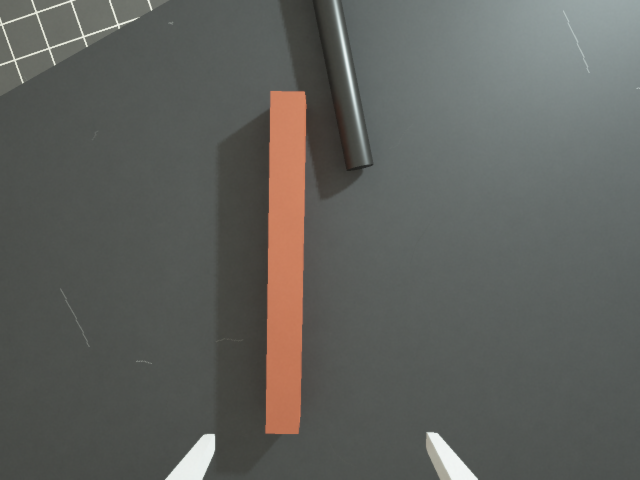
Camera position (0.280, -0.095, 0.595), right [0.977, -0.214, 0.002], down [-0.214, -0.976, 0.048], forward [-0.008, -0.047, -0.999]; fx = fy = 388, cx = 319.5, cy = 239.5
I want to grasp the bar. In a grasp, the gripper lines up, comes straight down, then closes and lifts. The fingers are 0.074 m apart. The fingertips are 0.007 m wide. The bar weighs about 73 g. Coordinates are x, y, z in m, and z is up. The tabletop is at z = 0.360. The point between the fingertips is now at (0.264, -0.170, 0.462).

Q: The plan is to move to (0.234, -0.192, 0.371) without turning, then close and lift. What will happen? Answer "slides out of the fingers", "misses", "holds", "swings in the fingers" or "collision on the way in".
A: holds

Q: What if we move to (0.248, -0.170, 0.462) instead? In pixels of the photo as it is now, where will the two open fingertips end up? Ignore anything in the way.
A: (172, 449) and (382, 448)

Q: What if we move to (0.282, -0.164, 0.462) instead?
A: (262, 414) and (474, 413)

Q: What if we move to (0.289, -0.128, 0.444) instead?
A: (265, 299) and (453, 298)
